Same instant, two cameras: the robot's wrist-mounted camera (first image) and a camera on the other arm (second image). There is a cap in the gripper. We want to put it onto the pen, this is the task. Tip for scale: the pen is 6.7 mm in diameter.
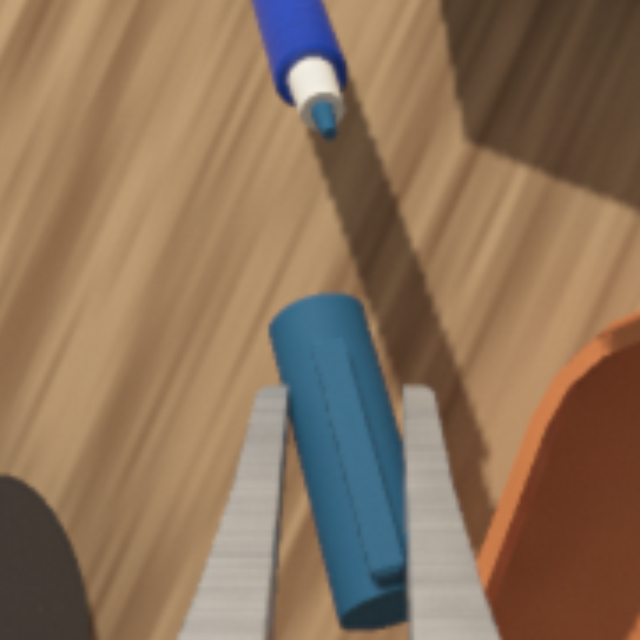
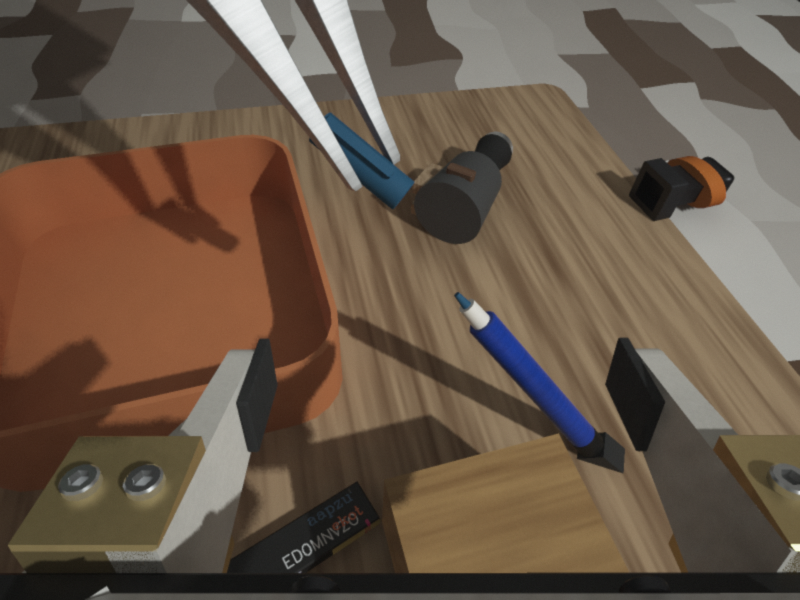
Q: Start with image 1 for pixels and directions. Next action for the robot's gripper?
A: Swing the cap's tail end 21 degrees towards the camera, pivoting on its leading end. Move the cap 7.7 mm right and 2.0 mm away from the camera. Then push it straight on.
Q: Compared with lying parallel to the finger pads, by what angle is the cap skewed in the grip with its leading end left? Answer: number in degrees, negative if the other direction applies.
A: +15
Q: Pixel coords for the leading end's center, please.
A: x=315, y=318
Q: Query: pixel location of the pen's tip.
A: x=329, y=134
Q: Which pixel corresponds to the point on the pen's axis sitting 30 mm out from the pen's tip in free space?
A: x=375, y=274
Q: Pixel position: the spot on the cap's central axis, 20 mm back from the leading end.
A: x=361, y=490
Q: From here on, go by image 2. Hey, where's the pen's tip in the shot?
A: x=456, y=294
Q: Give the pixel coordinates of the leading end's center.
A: x=403, y=196
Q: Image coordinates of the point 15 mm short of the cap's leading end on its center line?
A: x=364, y=164
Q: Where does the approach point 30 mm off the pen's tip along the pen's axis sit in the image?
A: x=399, y=230
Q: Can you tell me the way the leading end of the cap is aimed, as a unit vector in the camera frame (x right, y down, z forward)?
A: [0.78, 0.62, 0.10]
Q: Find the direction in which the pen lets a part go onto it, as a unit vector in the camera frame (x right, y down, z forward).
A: [0.63, 0.65, 0.43]
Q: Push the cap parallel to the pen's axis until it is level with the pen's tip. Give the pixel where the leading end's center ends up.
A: x=472, y=276
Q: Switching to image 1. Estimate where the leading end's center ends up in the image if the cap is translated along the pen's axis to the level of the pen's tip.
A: x=270, y=138
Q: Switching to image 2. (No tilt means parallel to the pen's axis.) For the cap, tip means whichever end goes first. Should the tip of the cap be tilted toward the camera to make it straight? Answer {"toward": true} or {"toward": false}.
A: {"toward": false}
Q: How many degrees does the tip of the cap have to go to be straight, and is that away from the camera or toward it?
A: 19°, away from the camera
